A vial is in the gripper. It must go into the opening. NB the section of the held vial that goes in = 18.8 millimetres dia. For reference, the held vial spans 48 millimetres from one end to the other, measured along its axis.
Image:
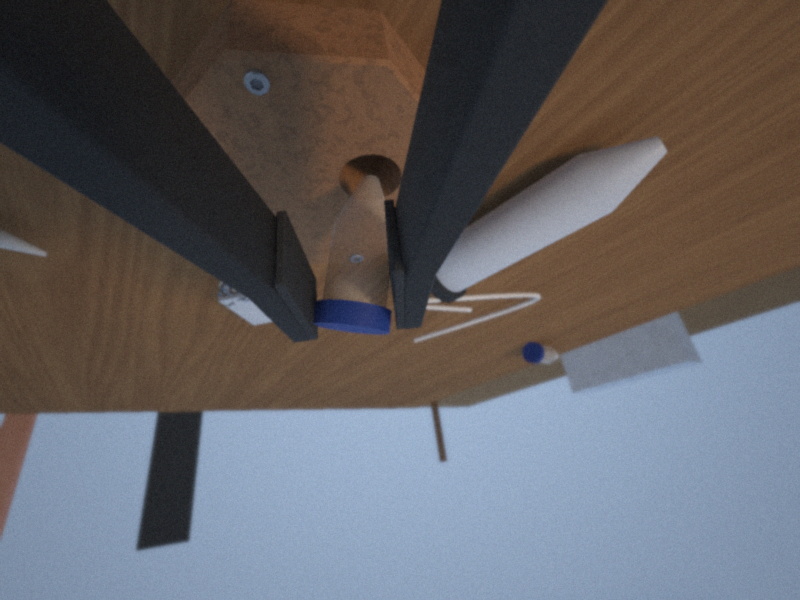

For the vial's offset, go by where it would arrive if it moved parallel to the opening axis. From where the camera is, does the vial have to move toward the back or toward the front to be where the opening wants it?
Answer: back
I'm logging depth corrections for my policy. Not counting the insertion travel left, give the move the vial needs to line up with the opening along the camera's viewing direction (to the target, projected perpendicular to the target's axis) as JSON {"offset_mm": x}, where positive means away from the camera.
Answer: {"offset_mm": 4.6}
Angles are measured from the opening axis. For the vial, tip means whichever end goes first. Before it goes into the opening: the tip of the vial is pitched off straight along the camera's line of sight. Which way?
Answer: Toward the lens
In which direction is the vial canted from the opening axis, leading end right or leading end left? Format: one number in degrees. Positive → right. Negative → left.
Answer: 13
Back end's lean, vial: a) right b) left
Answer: b
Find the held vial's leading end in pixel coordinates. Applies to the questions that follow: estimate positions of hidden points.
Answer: (371, 178)
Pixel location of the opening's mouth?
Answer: (370, 179)
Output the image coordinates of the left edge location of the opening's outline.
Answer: (339, 182)
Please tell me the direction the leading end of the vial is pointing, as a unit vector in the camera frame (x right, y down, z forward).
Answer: [0.11, -0.98, 0.19]
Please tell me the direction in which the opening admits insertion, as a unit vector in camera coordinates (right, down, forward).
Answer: [-0.12, -0.89, 0.43]
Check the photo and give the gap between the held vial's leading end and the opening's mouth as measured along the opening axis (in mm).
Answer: 4.4 mm
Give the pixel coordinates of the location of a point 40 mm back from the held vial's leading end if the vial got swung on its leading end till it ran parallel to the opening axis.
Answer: (384, 289)
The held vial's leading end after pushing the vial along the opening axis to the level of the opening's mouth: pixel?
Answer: (370, 168)
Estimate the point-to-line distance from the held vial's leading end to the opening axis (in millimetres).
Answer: 4.6 mm
